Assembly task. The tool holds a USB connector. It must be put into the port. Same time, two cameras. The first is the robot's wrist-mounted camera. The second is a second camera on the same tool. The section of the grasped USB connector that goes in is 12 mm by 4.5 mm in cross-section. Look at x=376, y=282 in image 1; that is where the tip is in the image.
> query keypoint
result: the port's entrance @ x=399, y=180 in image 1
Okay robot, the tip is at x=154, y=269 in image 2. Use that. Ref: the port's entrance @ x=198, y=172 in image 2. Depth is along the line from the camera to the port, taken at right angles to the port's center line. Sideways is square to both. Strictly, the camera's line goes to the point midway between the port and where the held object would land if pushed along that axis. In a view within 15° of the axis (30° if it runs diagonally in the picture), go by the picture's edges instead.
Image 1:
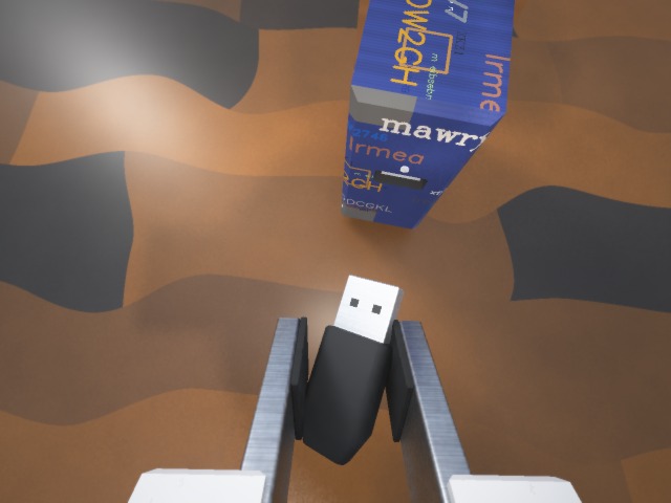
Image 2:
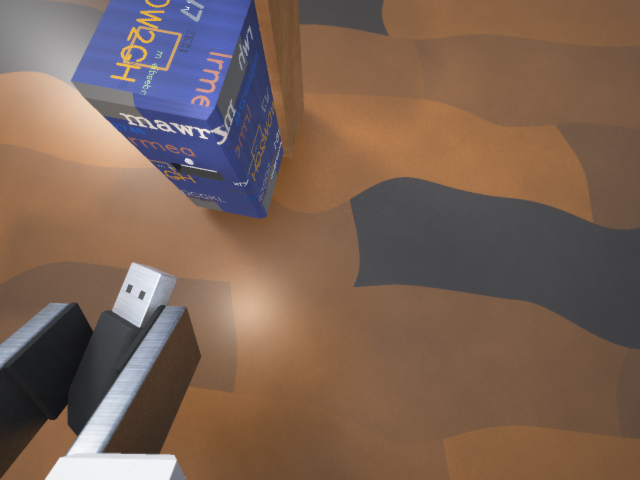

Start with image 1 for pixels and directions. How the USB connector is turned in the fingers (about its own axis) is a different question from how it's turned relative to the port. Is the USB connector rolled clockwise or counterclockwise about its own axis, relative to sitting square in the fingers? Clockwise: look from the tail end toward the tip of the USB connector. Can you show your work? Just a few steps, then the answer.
Across its tip, its midline runs from x=352, y=276 to x=402, y=289
Square in the fingers, that would run from x=350, y=274 to x=402, y=290
So it's rolled about 28° counterclockwise
So: Counterclockwise
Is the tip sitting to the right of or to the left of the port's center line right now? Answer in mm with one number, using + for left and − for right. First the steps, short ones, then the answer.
Tip at x=376, y=282, port at x=399, y=180
Gap along the axis ≈ 26.7 mm
Pushed straight in, it lands at x=394, y=175
Its miss has a component of 5.5 px left
Scale that way ≈ 4.15 px/mm
Offset = 5.5 / 4.15 = 1.3 mm
So: 1.3
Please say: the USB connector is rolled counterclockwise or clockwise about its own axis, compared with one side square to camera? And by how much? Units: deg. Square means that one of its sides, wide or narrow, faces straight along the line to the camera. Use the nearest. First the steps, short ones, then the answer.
Across its tip, its midline runs from x=352, y=276 to x=402, y=289
Square to the camera, that would run from x=350, y=274 to x=403, y=290
So it's rolled about 22° counterclockwise
So: Counterclockwise, 22°
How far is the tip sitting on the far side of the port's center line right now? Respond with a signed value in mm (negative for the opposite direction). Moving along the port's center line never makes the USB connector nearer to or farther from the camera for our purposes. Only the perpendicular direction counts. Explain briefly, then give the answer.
Image 1: tip at x=376, y=282, port at x=399, y=180
Image 2: tip at x=154, y=269, port at x=198, y=172
Let g be the gap along the axis, d the offset away from image 1's camera, and s the offset to the right in image 1
s ≈ -1.3 mm
In image 1 it looks 22.0 mm out along the axis: 0.86 g + 0.51 d = 22.0
In image 2 it looks -2.2 mm across the axis (right is positive): 0.59 d + 0.81 s = -2.2
Solving: g = 26.7 mm, d = -1.9 mm
So: -1.9
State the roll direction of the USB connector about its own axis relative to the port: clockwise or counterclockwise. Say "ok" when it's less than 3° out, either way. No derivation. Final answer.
Counterclockwise
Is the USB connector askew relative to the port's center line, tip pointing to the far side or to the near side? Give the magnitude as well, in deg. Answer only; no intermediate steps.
Near side, 4°
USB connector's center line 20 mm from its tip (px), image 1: x=349, y=372
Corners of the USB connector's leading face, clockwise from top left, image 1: x=348, y=274, x=399, y=286, x=404, y=291, x=356, y=278
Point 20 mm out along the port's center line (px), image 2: x=174, y=245
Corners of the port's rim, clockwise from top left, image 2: x=169, y=162, x=219, y=171, x=225, y=181, x=179, y=172
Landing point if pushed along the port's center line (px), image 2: x=190, y=167
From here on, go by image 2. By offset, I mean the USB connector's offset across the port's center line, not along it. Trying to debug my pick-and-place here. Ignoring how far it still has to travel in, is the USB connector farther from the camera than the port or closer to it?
Closer
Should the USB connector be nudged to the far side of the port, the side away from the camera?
Yes
